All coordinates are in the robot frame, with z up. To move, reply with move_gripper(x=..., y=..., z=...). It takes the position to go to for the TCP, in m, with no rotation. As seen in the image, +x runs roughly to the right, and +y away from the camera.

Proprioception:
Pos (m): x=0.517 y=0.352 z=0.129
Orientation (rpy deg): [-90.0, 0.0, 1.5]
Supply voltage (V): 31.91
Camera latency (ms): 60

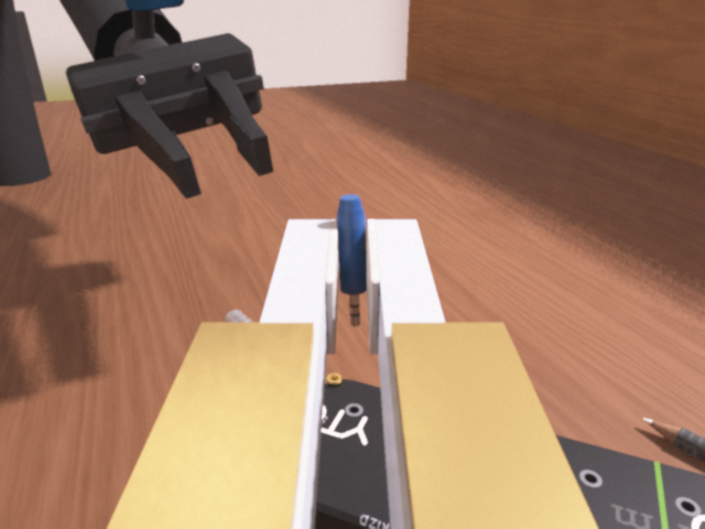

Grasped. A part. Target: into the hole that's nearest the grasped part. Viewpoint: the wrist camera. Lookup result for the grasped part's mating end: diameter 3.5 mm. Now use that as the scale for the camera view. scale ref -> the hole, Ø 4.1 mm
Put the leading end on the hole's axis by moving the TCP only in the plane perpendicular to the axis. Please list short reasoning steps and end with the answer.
Now at x=0.517 y=0.352 z=0.129
Move by x=0.000 y=0.001 z=0.000
x: 0.517 + 0.000 = 0.517
y: 0.352 + 0.001 = 0.353
z: 0.129 + 0.000 = 0.129
So: move_gripper(x=0.517, y=0.353, z=0.129)
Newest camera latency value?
60 ms
